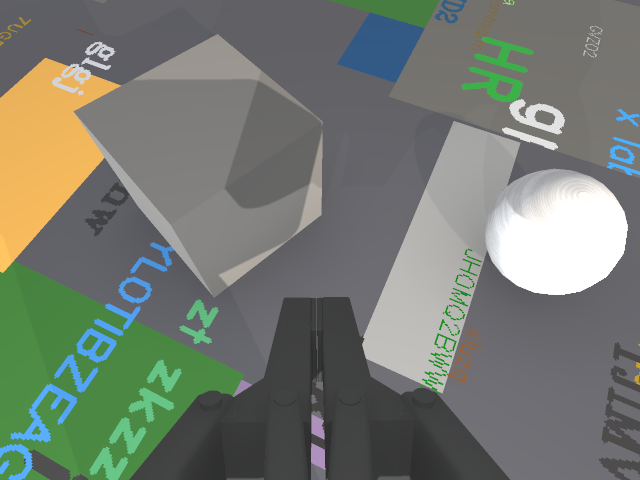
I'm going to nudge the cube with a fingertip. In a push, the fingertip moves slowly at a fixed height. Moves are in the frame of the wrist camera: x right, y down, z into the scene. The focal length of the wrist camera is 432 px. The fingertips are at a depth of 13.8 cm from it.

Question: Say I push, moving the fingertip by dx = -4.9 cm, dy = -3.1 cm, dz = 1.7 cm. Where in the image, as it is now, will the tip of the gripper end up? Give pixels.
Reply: (179, 225)

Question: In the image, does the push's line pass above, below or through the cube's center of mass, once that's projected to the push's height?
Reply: Below it

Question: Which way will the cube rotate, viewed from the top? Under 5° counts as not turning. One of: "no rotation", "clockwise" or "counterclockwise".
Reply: clockwise

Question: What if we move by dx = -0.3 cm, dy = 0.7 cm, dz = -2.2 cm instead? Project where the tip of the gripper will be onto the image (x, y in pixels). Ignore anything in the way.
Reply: (306, 363)

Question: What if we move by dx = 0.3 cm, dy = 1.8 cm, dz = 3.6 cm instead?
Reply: (324, 350)

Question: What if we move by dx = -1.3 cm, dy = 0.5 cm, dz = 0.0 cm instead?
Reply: (275, 339)

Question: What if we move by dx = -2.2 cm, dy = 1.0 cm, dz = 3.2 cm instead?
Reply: (261, 332)

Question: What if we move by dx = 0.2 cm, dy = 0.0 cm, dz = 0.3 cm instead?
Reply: (323, 320)

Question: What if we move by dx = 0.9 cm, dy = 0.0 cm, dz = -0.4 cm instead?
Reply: (344, 324)

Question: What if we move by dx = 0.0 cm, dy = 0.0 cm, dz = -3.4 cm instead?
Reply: (315, 348)

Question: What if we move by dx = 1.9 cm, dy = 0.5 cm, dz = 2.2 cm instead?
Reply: (368, 324)
